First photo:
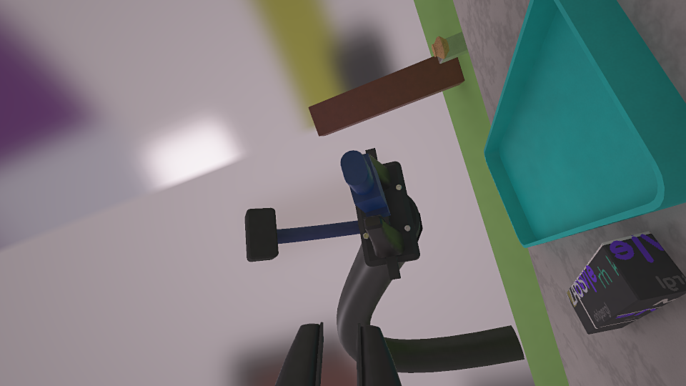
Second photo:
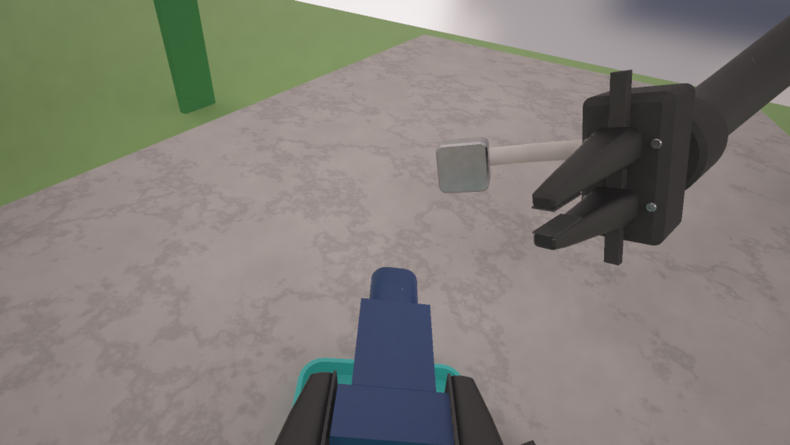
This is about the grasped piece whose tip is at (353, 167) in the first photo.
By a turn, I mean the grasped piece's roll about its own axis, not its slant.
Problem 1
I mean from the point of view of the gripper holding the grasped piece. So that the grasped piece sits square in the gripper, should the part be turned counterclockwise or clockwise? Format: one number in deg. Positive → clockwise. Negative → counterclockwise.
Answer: -6

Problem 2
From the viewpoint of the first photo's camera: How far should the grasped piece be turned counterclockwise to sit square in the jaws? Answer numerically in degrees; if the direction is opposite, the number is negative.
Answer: -6

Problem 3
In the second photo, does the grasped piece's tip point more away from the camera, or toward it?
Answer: Away

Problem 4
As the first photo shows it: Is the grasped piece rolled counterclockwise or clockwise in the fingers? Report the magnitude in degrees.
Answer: Counterclockwise, 6 degrees
